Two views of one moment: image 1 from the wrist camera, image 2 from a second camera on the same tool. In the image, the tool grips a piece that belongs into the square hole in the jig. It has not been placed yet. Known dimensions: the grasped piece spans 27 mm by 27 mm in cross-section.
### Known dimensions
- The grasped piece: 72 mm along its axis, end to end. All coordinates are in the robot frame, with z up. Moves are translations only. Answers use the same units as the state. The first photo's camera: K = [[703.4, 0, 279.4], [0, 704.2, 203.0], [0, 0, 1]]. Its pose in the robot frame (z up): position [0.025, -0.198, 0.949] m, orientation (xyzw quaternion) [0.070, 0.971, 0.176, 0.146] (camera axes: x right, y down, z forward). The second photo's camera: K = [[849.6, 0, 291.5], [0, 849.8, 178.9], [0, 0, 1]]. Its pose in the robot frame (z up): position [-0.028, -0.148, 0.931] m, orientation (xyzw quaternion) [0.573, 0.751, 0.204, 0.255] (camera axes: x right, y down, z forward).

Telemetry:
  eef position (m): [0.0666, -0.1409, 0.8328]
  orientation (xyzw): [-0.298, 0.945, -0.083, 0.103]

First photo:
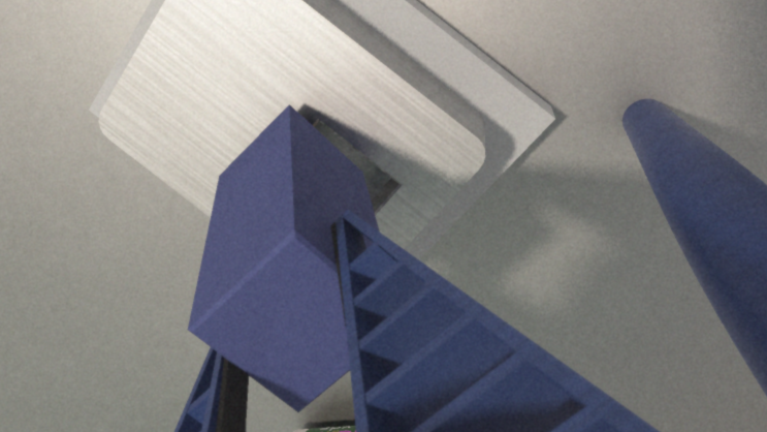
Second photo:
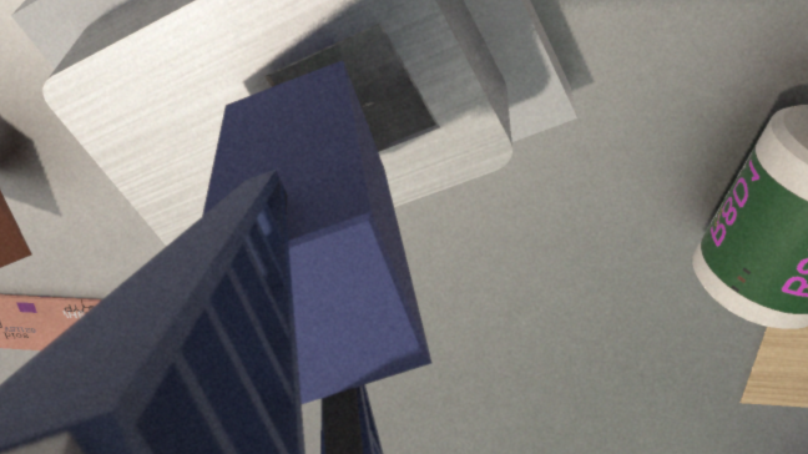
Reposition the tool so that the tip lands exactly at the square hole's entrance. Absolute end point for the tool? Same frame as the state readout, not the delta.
[0.0587, -0.1330, 0.8268]
